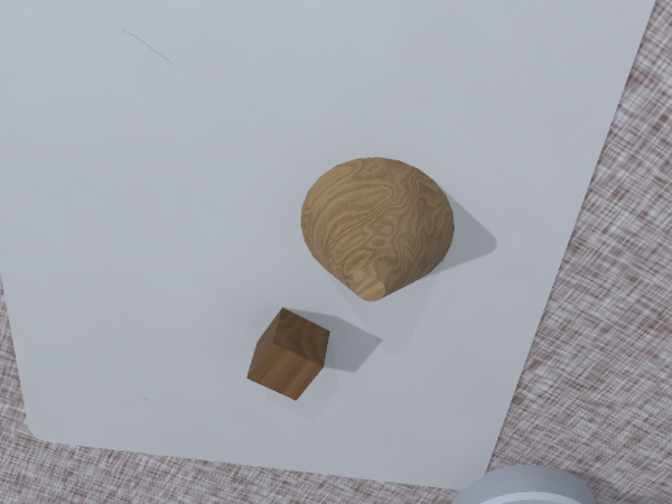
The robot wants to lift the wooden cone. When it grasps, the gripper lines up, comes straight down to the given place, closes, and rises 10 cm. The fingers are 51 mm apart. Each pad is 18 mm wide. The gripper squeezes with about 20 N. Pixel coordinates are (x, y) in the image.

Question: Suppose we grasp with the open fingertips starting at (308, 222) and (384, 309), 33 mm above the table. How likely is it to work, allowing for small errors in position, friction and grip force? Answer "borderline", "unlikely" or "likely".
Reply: borderline
